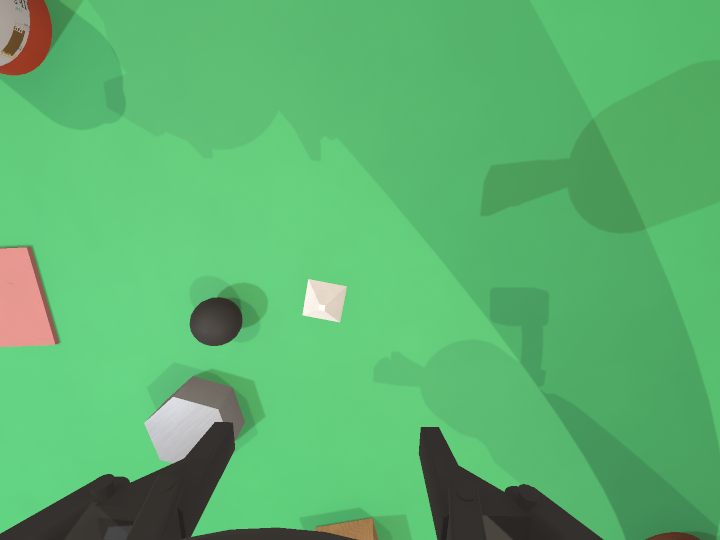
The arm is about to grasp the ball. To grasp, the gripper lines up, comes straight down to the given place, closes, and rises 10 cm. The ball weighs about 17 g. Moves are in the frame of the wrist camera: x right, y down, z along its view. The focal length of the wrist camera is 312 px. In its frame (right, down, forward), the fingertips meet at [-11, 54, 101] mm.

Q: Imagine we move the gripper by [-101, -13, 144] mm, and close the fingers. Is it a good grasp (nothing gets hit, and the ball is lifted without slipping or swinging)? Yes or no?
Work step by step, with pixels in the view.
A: Open fingertips: [180, 321] and [256, 322]
Their height above the table: 20 mm
Way in: clear.
The fingers overlap it by 18 mm from their tips.
Width at the pads: 37 mm
Once gripped, the pads press on it about 10° from head-on.
Weight: about 17 g
Center of mass: [217, 321], 0 mm horizontally from the middle of where it's gripped
The pads can hold that.
Answer: Yes

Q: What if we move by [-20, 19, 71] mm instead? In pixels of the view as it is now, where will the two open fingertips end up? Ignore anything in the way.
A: [250, 402] and [359, 404]

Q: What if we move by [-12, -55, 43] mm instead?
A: [246, 267] and [376, 270]
